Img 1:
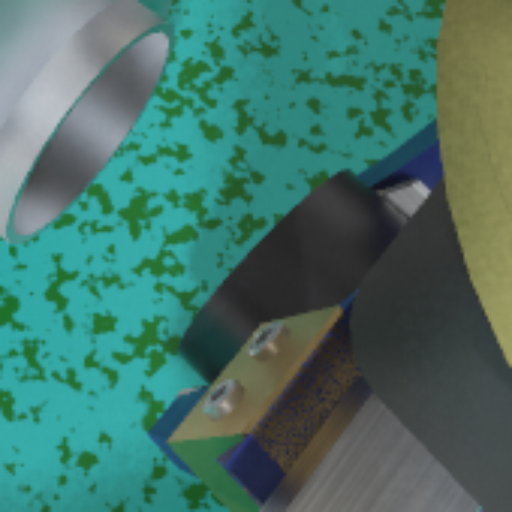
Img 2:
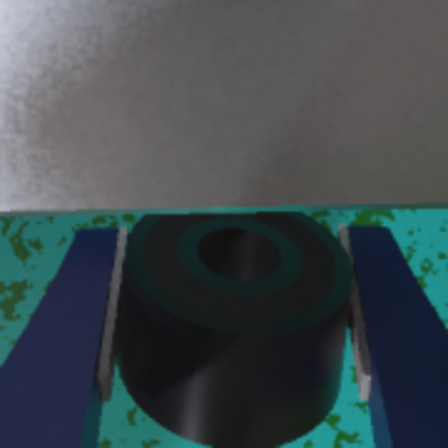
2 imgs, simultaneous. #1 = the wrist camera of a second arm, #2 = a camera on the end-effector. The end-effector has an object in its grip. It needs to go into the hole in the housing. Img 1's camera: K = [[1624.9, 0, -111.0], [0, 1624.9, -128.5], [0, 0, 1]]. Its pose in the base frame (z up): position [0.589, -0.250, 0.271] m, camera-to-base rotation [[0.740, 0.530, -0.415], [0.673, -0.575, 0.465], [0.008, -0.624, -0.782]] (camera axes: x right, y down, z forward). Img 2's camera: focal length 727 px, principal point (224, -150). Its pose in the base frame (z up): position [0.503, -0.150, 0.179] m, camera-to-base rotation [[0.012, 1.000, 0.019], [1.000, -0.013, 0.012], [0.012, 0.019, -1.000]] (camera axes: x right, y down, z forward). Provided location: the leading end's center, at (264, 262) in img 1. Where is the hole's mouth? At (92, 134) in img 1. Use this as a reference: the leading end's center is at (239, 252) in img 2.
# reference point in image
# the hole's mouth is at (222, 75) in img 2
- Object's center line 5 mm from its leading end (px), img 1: (294, 290)
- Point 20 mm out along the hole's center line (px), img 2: (224, 217)
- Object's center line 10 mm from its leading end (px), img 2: (232, 318)
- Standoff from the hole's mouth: 27 mm
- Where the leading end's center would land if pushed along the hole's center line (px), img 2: (237, 67)
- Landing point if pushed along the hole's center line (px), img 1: (99, 138)
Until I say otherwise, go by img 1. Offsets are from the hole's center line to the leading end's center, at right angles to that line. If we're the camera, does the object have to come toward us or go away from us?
toward us
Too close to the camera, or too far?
Too far.
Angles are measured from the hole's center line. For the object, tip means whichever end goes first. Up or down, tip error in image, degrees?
Up 6.7°
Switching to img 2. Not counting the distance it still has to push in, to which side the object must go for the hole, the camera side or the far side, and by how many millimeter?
To the camera side, 4 mm.
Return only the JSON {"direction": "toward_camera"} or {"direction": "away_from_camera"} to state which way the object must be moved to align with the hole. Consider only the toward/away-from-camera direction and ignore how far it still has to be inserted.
{"direction": "toward_camera"}
